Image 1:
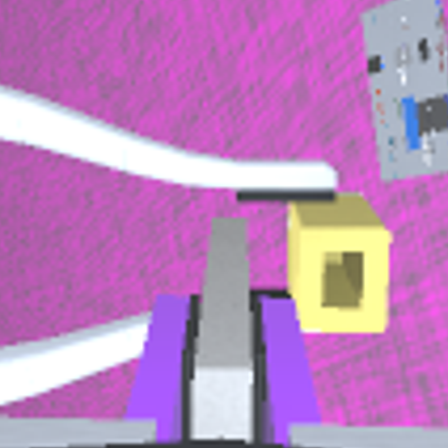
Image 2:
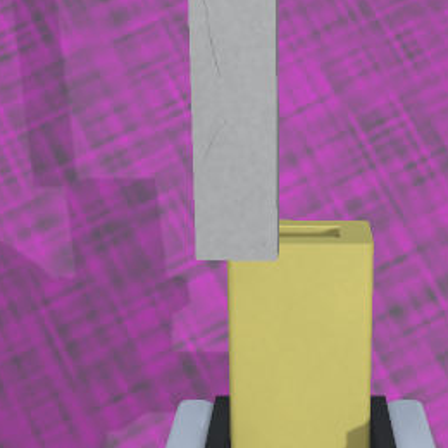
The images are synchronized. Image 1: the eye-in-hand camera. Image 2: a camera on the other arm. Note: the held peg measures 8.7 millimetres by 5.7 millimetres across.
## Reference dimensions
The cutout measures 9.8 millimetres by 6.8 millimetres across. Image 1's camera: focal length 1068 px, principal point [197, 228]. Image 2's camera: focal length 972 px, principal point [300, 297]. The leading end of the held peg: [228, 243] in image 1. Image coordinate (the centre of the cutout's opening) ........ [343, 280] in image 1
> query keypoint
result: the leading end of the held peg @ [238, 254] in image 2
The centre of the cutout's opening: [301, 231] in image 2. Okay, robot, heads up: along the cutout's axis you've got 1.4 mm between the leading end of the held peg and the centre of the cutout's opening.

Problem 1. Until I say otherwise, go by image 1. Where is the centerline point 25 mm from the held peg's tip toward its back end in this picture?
[227, 279]

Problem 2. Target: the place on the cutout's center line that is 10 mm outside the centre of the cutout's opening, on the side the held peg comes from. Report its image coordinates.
[349, 296]

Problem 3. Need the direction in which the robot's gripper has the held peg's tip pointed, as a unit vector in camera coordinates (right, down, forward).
[0.04, -0.20, 0.98]

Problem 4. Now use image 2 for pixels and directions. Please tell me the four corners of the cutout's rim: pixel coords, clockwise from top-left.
[264, 225], [338, 226], [339, 237], [261, 236]

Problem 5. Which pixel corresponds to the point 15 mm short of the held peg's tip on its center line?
[236, 115]

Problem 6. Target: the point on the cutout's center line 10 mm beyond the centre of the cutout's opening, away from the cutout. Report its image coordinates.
[301, 153]

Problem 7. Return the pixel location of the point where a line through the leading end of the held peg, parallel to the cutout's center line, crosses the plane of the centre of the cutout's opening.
[239, 267]

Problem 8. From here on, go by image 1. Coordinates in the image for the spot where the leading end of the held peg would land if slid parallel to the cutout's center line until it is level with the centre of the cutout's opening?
[229, 241]

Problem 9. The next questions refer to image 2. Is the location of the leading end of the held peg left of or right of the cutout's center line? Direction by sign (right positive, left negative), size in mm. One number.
-7.4

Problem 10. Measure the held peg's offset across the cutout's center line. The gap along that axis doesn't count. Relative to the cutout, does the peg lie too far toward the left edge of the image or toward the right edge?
It lies too far toward the left edge.

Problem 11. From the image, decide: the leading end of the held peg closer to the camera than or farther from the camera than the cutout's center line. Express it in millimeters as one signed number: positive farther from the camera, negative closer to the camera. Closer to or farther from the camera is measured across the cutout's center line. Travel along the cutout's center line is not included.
-19.2
